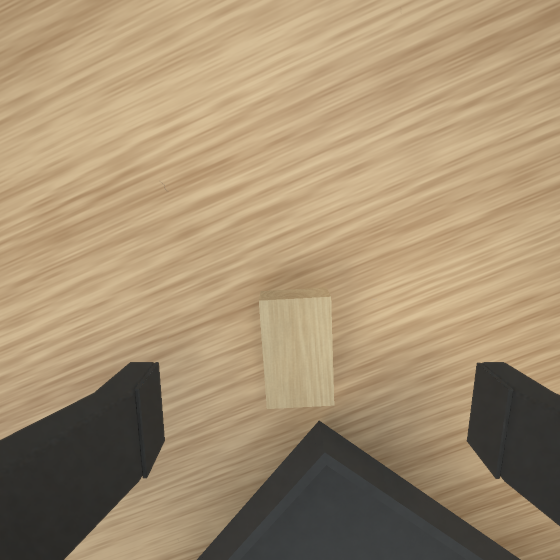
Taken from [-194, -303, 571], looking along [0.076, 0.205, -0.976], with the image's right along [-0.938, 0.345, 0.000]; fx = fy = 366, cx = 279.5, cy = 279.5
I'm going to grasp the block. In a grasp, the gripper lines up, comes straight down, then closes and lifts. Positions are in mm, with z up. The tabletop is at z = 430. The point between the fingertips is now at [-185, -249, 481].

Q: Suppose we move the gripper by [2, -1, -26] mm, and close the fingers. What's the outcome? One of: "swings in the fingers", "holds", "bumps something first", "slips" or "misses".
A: misses

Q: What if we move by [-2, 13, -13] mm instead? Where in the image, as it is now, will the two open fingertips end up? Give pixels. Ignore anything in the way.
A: [199, 412] and [468, 412]

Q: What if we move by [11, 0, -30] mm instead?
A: [160, 365] and [396, 366]

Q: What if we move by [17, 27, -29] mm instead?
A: [176, 437] and [404, 437]

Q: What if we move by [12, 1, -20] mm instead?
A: [148, 383] and [404, 383]

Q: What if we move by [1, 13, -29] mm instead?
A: [200, 389] and [435, 389]

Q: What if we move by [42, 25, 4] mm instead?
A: [58, 532] and [354, 532]
